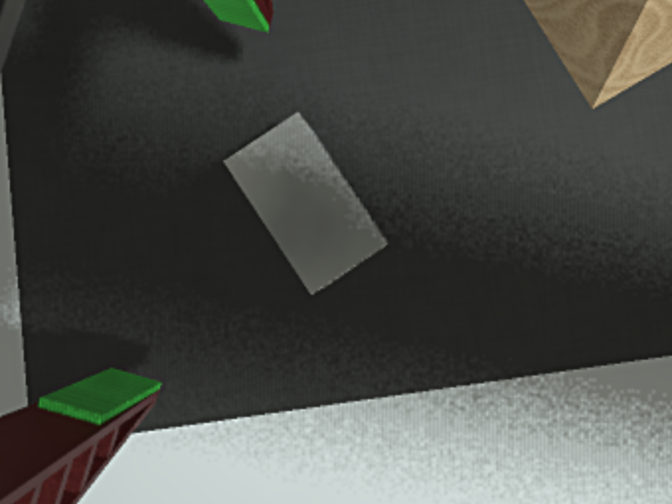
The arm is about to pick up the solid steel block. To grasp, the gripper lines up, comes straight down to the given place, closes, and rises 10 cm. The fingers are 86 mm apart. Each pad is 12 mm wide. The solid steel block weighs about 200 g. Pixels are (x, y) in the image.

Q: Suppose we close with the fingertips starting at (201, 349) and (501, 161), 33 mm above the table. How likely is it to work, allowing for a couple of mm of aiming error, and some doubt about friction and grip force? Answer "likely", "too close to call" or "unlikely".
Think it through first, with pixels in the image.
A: Way in: clear.
Between the pads: nothing. They close 5 mm short of it.
Answer: unlikely
